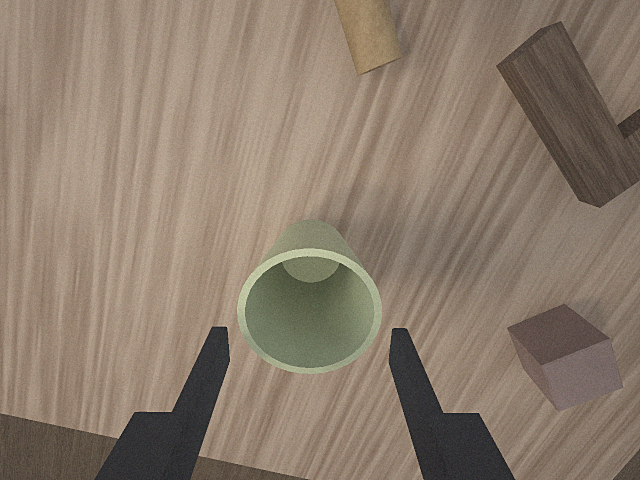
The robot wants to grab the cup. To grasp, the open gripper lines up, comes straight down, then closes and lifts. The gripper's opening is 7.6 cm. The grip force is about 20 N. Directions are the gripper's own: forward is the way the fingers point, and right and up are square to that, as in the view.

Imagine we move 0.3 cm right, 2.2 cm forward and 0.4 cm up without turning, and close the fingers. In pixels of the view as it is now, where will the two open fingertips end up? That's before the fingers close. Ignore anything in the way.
(244, 310) and (387, 312)

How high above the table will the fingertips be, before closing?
4.7 cm

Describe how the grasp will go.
It's held firmly, and lifts cleanly.

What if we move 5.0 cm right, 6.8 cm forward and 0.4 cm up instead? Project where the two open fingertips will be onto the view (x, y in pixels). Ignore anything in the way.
(329, 273) and (443, 275)

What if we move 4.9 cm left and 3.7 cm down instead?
(137, 402) and (287, 402)
